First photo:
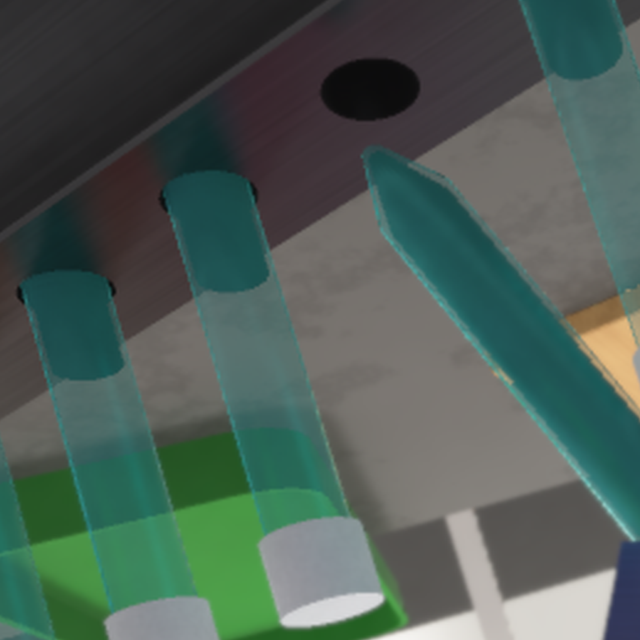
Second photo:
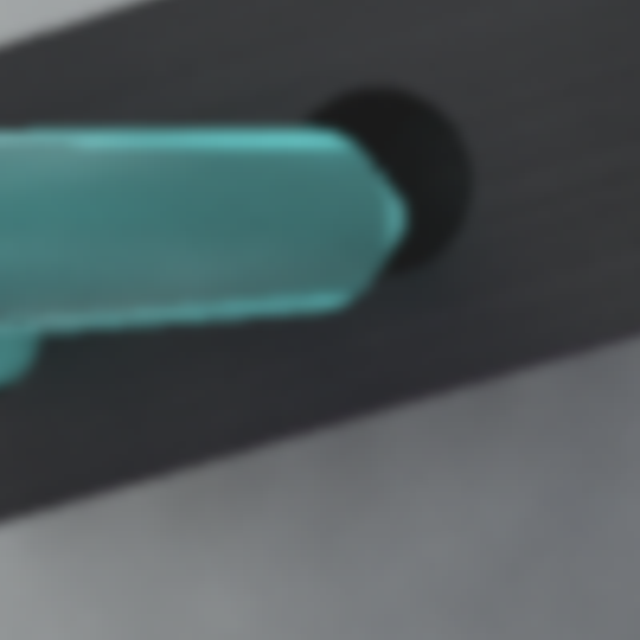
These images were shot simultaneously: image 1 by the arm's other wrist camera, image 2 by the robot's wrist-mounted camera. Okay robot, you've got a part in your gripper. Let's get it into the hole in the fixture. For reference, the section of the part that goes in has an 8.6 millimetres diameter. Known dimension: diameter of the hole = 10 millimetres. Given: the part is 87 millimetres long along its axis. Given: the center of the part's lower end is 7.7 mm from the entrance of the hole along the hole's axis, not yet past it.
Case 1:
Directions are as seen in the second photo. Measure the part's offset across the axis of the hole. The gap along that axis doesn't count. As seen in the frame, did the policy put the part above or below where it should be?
Below

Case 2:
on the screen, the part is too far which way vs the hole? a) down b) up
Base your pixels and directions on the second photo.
a

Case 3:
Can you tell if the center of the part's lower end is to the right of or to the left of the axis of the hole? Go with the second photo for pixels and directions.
right

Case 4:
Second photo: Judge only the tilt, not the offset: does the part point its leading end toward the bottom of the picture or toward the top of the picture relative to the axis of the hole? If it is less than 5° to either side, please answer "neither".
neither
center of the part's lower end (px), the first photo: [371, 152]
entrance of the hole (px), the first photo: [371, 90]
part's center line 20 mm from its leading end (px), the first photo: [490, 296]
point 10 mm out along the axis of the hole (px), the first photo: [399, 177]
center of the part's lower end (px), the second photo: [384, 218]
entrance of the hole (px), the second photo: [377, 181]
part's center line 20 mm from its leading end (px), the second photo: [180, 226]
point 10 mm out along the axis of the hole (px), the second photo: [350, 181]
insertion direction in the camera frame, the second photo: [0.25, 0.03, 0.97]
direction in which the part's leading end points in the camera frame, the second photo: [0.57, 0.01, 0.82]
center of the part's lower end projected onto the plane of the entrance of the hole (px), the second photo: [404, 216]
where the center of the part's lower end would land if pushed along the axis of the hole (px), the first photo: [350, 85]

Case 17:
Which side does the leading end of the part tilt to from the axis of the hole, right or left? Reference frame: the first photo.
left

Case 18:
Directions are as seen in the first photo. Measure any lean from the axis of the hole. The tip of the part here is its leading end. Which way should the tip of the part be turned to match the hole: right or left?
Right
